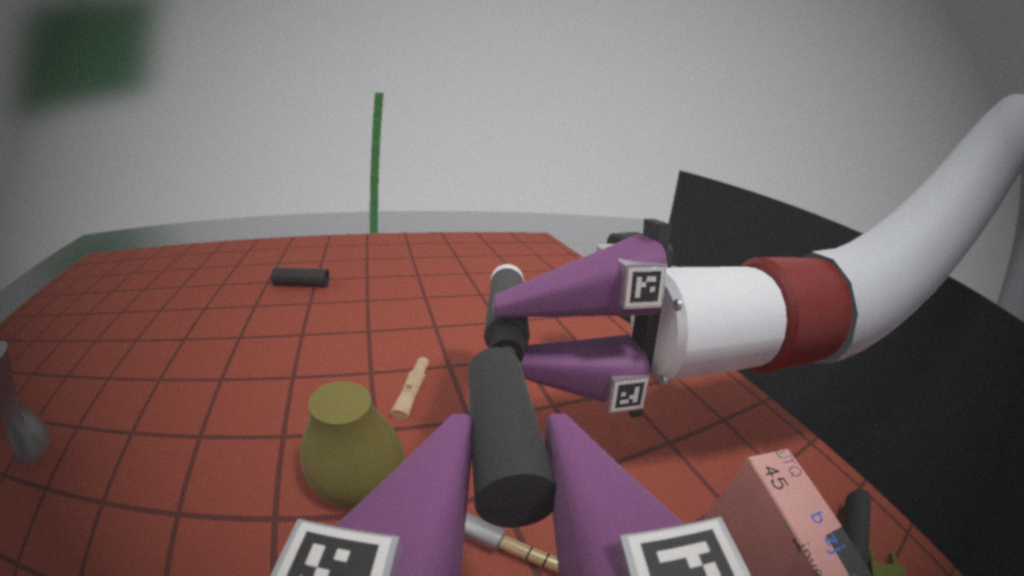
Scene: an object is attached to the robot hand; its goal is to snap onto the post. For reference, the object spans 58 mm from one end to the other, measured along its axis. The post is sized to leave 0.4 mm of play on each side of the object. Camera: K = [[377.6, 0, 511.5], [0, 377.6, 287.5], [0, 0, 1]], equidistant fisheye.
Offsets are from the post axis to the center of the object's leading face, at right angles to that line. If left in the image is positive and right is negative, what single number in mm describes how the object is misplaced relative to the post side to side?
+4.0 mm

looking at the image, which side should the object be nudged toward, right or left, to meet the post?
right

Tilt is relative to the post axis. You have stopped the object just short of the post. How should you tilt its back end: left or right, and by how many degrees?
Left, 6°

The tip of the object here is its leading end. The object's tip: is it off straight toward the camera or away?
Away, by 2°.

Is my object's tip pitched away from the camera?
Yes.

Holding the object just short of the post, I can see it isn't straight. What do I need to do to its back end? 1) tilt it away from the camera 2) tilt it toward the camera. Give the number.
1
